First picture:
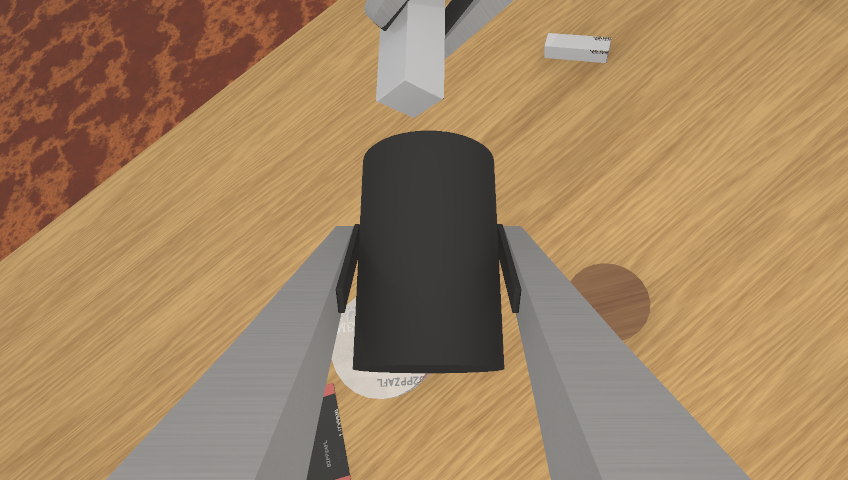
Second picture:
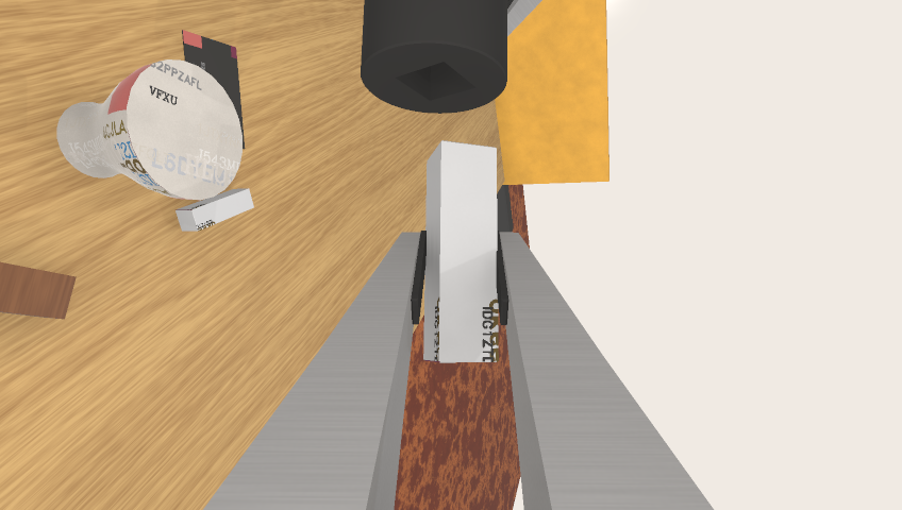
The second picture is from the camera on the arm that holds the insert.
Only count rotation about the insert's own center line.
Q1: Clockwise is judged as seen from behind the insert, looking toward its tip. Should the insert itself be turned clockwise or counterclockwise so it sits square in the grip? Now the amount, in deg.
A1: Counterclockwise, 18°

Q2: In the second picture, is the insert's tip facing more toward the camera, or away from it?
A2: Away
